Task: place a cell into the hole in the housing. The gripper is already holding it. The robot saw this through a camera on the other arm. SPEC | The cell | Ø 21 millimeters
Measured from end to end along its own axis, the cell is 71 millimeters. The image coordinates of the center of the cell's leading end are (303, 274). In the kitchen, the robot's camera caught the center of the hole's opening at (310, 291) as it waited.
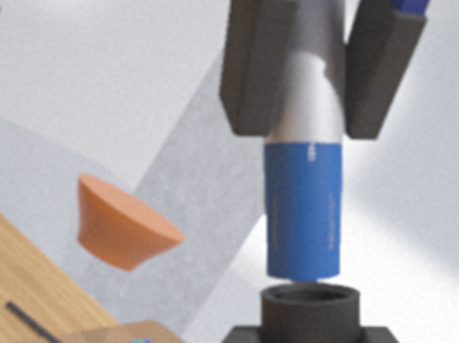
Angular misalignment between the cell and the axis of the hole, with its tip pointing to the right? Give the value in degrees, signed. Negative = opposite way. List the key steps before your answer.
Tip at (303, 274)
50 mm back along its center line: (302, 78)
If it were straight, that would be at (302, 78)
The difference has a component of 0.0 px to the left
At about 3.99 px/mm, that's 0.0 / 3.99 = 0.0 mm
Its tail end leans asin(0.0 / 50) = 0° that way
=> 0
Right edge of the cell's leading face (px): (341, 274)
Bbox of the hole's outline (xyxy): [272, 283, 348, 300]
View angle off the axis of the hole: 77 degrees
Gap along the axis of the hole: 6.9 mm
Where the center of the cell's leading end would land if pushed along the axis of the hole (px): (303, 298)
